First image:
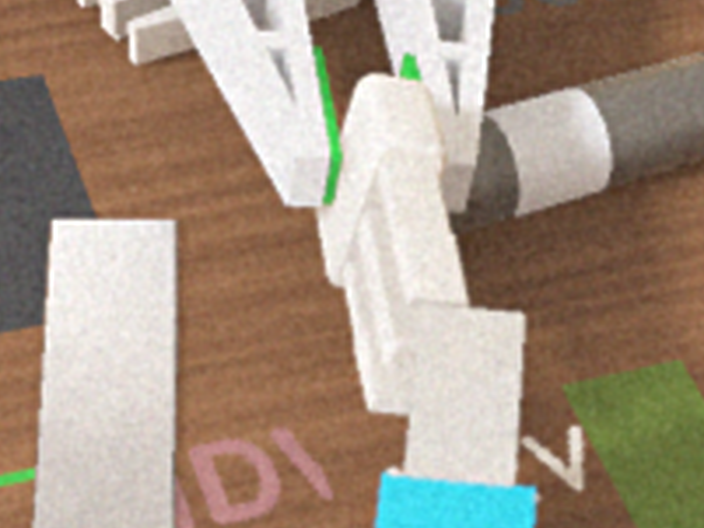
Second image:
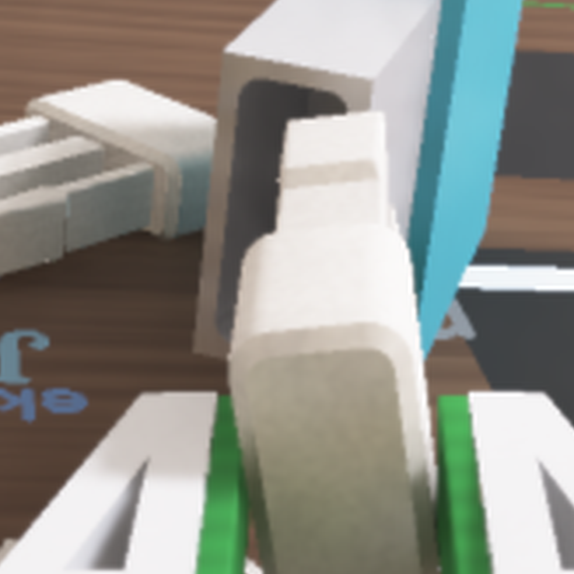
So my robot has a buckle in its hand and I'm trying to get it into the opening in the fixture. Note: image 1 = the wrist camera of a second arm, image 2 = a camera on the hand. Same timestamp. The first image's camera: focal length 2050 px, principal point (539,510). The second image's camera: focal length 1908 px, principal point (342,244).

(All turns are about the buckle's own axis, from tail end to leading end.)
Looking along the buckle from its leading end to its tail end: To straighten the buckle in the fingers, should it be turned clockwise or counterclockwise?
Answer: Counterclockwise
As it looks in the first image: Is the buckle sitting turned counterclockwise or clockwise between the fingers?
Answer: Clockwise
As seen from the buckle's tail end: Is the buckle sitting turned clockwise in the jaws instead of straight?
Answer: No
